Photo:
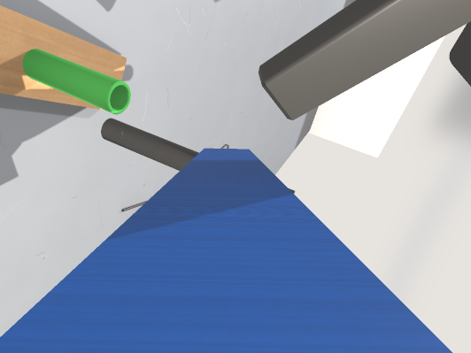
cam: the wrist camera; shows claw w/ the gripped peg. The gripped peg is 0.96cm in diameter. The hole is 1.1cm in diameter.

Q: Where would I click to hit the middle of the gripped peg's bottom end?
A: [109, 129]

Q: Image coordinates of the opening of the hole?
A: [120, 98]

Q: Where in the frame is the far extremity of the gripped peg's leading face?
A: [115, 131]

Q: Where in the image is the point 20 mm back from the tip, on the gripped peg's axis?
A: [148, 145]

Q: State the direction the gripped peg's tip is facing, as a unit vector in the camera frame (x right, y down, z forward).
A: [-0.89, -0.38, 0.24]

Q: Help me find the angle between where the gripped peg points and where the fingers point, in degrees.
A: 67

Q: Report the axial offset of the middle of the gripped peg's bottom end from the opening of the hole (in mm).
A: 4.0

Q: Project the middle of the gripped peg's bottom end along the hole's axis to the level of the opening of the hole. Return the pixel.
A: [102, 125]

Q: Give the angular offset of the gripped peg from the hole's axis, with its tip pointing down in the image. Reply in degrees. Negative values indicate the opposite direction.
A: 1

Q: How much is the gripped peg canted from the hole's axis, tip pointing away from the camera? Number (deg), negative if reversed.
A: -3

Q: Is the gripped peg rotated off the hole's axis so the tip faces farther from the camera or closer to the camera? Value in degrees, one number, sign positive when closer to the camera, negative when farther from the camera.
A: 3

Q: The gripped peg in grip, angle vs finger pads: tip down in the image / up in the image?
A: up

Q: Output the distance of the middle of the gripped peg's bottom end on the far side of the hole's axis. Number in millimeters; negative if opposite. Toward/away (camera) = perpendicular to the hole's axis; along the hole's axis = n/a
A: -4.4

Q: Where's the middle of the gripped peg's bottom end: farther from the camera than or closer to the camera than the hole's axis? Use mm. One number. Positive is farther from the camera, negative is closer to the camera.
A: -4.4

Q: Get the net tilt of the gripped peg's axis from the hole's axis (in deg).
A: 3
